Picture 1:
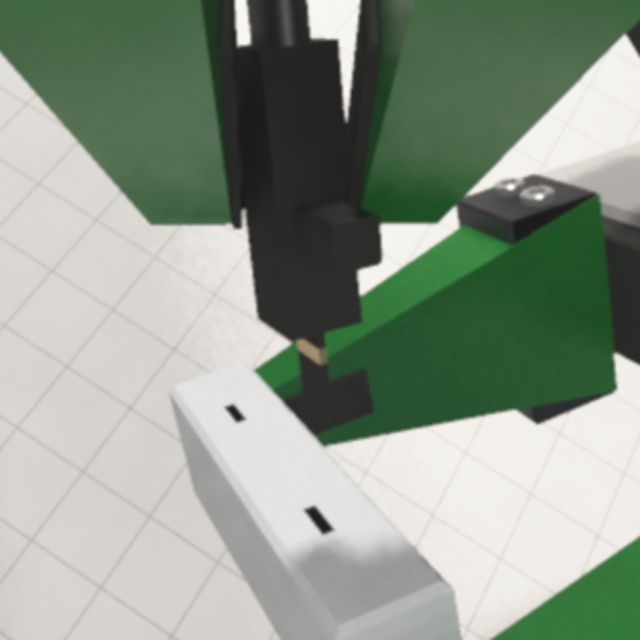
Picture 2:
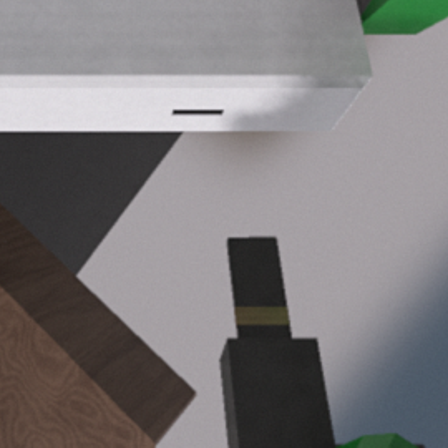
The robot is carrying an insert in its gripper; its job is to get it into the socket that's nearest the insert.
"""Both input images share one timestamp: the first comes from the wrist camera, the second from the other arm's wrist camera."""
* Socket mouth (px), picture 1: [318, 519]
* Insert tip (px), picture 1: [318, 418]
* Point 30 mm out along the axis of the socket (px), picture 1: [263, 252]
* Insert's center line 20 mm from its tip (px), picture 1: [298, 217]
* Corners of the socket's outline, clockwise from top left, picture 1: [305, 509], [314, 506], [333, 530], [323, 533]
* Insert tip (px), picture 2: [251, 238]
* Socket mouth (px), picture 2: [197, 112]
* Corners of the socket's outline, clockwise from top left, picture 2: [174, 110], [222, 110], [220, 114], [173, 114]
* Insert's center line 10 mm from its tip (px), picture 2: [265, 347]
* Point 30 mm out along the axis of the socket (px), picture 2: [229, 433]
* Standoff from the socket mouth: 14 mm
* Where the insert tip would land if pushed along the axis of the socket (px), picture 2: [235, 108]
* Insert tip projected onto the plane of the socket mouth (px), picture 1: [341, 534]
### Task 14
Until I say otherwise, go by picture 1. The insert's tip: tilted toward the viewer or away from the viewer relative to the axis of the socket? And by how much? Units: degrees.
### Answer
Toward, 2 degrees
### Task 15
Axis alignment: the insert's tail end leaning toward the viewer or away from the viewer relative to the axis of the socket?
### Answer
Away
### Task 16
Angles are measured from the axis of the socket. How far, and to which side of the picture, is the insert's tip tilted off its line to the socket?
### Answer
5° to the left
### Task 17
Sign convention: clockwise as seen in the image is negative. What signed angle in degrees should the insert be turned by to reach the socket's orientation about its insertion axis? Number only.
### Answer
-4
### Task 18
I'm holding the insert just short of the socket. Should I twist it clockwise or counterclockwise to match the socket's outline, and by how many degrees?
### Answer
Clockwise, 4 degrees.
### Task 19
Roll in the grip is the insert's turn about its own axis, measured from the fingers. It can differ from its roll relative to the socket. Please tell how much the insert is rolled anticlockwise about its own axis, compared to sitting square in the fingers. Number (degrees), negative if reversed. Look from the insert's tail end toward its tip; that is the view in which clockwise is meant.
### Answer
25
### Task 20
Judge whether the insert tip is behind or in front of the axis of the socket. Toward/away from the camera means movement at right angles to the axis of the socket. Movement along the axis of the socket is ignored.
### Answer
In front
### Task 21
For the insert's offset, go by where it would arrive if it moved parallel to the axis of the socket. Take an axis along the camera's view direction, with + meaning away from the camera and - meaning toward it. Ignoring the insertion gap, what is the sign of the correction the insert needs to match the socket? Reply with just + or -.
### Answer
+
